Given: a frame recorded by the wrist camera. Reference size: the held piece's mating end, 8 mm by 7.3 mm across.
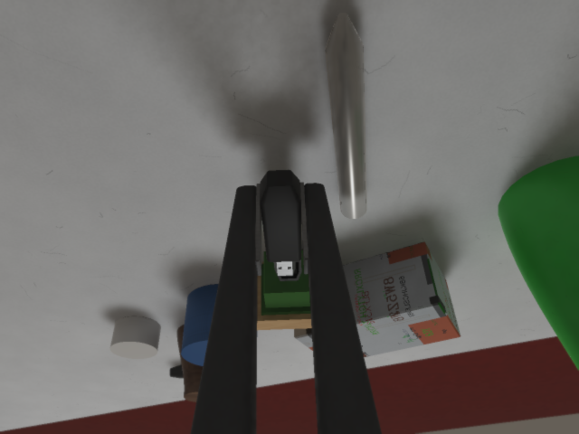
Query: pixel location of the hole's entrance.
(288,270)

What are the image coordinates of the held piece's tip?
(285,267)

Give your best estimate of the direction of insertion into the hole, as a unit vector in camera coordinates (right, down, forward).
[0.02, 0.60, 0.80]

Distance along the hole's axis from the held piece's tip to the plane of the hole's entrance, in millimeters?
7 mm

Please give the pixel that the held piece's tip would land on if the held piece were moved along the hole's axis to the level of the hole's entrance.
(285,277)

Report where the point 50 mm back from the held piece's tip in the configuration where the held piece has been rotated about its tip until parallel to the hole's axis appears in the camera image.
(279,180)

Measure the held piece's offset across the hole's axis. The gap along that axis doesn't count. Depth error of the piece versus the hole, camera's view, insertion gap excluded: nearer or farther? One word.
nearer

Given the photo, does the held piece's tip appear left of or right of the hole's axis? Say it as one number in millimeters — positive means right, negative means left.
-1

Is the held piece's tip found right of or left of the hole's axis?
left

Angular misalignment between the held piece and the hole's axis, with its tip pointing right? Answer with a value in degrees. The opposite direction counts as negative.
+0.1

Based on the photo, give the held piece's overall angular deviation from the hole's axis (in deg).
0.1°
